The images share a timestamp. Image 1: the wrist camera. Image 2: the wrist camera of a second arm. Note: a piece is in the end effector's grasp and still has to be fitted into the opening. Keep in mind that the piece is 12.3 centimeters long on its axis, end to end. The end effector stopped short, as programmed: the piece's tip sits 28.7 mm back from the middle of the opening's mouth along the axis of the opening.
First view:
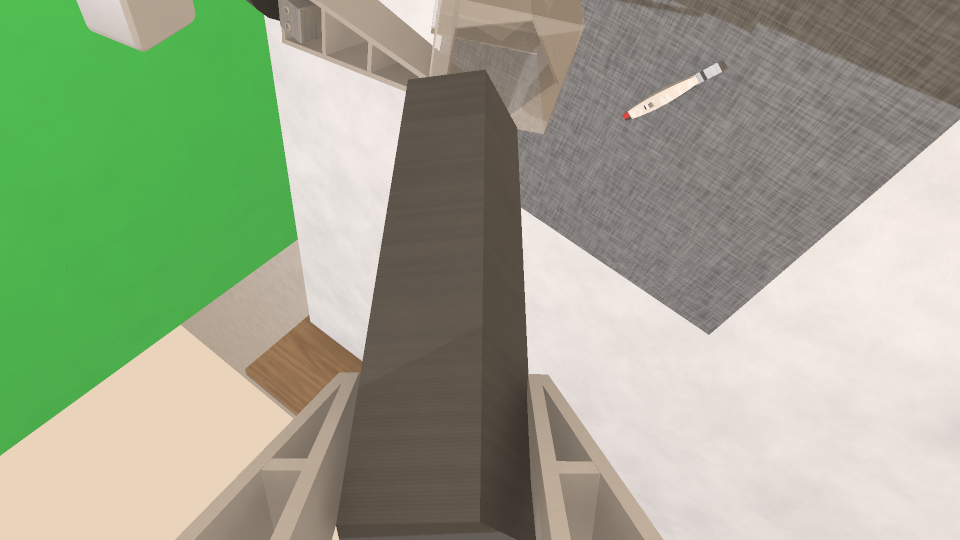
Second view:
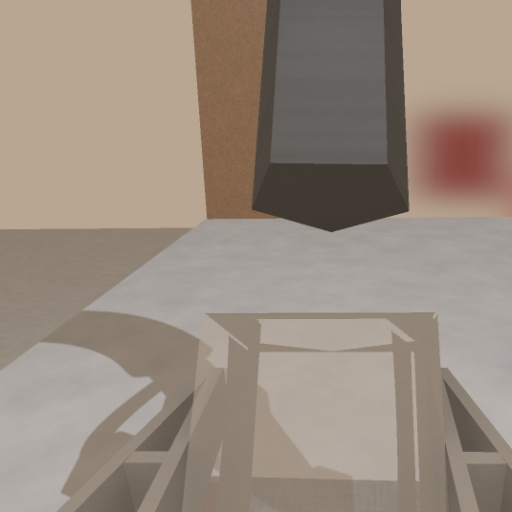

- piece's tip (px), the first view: (456, 119)
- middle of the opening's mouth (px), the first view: (499, 72)
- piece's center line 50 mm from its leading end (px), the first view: (448, 238)
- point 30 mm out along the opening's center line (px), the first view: (499, 126)
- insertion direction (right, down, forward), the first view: [0.01, -0.80, 0.61]
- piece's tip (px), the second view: (330, 199)
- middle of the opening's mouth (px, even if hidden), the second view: (327, 335)
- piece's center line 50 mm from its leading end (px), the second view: (333, 26)
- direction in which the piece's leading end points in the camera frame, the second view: [0.00, 0.94, -0.34]
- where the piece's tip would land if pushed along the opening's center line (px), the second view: (328, 323)
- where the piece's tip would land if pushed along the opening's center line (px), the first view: (459, 67)
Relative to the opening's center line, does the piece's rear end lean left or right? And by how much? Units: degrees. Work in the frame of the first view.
0°
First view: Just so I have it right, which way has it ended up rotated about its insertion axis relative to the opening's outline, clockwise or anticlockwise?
Anticlockwise
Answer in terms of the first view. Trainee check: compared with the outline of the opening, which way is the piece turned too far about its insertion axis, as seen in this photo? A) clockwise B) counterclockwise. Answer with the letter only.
B
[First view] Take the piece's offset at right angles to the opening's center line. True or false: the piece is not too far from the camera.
True
